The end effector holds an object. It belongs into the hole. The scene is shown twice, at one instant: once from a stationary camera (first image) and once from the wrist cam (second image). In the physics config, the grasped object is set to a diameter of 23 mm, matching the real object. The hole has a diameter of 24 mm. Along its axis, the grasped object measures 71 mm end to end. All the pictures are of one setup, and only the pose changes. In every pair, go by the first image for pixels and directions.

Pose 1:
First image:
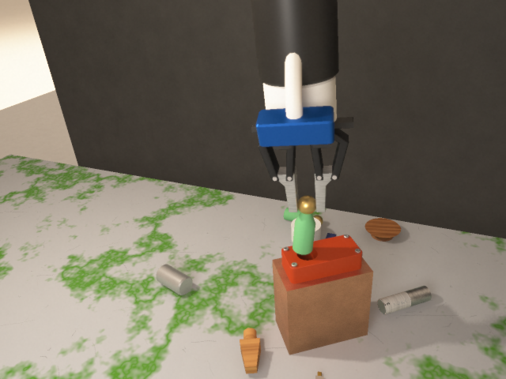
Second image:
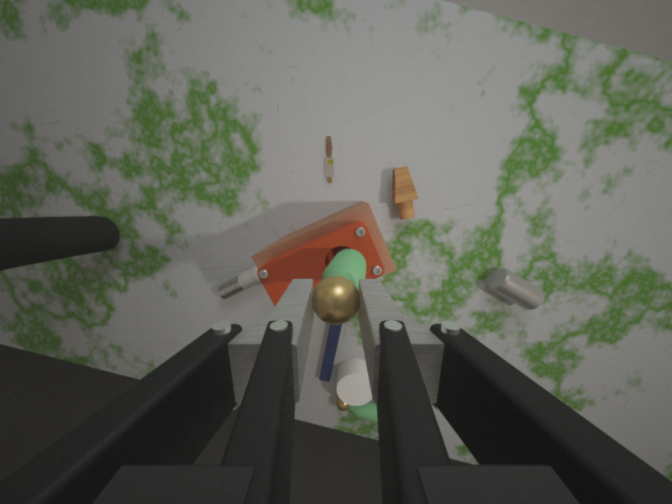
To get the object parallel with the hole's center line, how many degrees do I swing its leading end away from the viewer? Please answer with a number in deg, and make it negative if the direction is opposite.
-2.9
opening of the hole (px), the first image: [307, 253]

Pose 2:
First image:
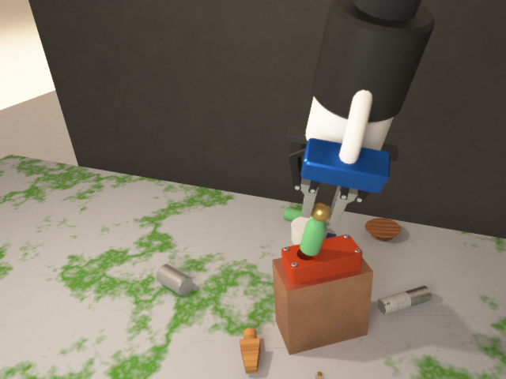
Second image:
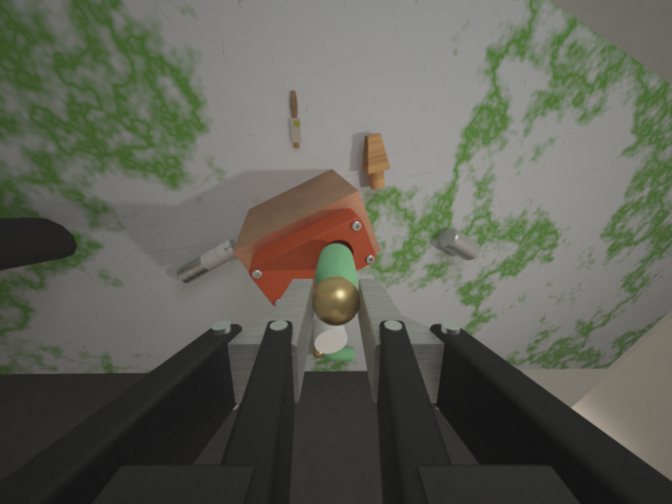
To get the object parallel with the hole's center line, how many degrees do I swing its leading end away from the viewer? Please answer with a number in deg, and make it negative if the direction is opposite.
-14.1
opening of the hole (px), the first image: [307, 253]

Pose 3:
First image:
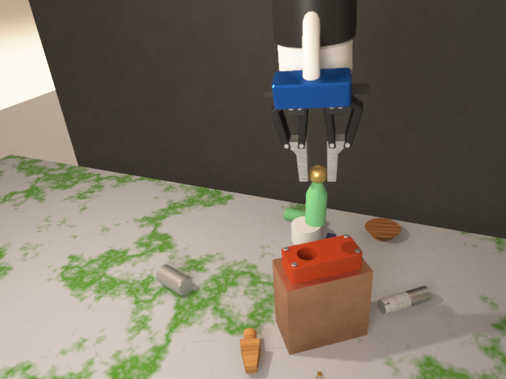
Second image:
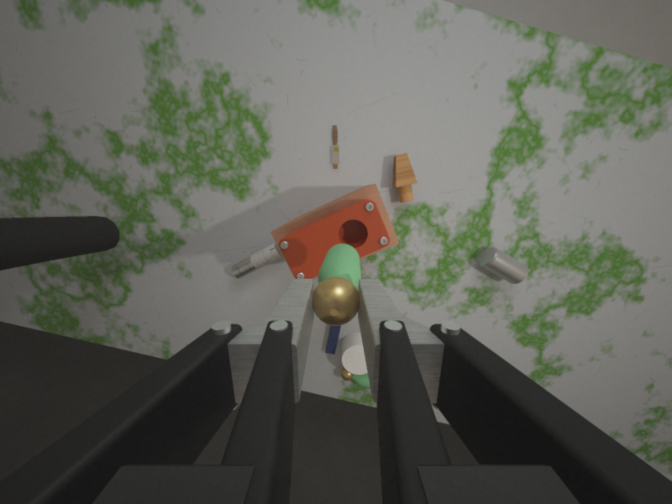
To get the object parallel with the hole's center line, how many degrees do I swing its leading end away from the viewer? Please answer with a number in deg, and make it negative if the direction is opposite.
-0.2
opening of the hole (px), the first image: [307, 253]

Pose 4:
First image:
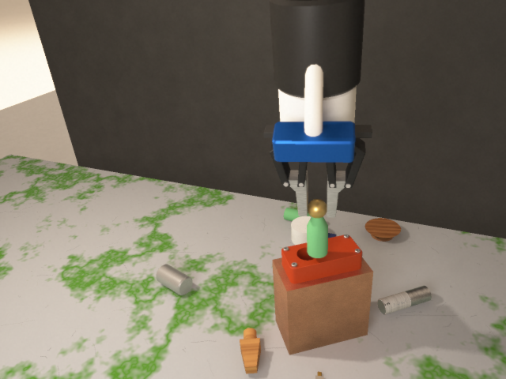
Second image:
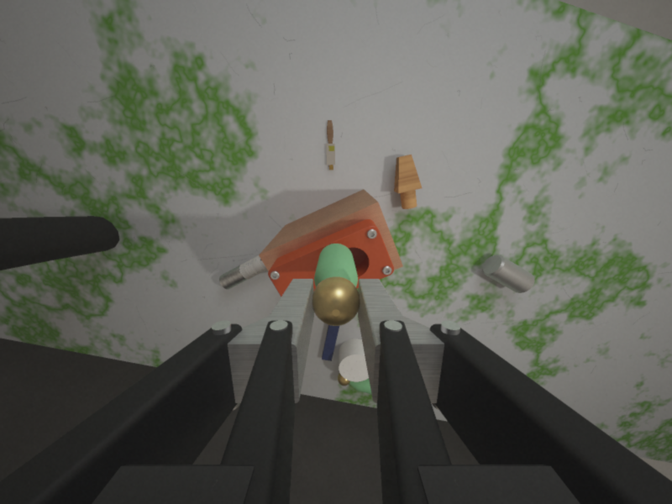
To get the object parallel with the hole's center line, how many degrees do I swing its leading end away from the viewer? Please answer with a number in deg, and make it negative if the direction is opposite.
-5.3
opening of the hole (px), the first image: [307, 253]

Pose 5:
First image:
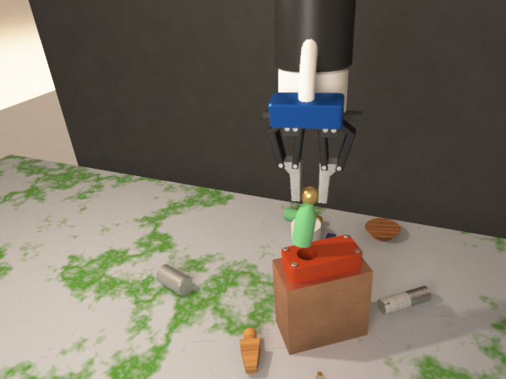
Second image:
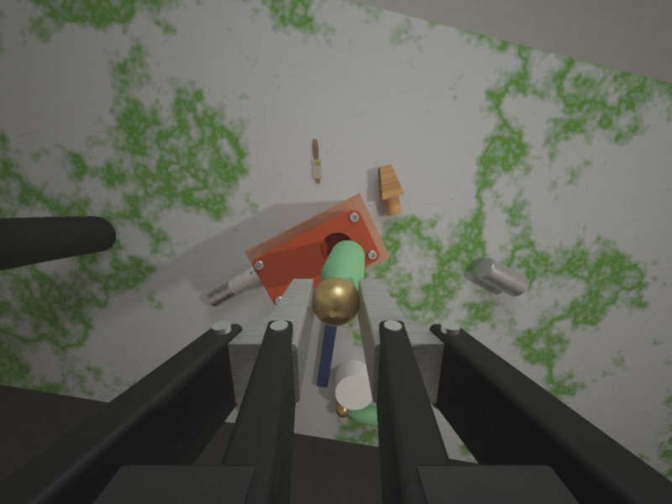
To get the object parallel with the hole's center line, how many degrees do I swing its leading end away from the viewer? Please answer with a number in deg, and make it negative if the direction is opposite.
6.6
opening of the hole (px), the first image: [307, 253]
